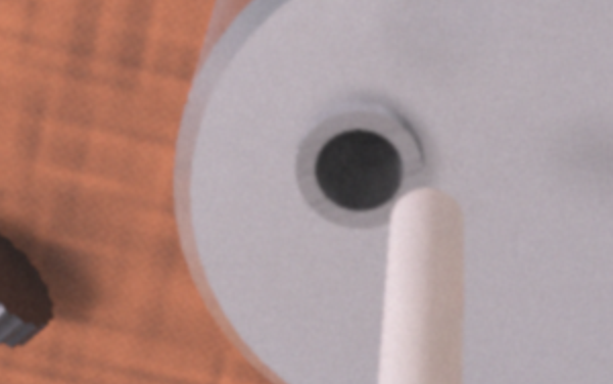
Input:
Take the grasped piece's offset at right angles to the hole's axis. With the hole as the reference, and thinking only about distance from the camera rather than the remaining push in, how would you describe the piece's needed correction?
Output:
Further from the camera
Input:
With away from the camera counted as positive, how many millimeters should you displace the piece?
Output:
5 mm
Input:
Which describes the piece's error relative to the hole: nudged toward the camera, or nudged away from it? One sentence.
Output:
It's nudged toward the camera.
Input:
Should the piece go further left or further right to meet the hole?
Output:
left
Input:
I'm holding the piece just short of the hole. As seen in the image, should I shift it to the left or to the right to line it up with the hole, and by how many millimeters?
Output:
To the left, 7 mm
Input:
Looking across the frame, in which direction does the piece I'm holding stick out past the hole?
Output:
To the right.
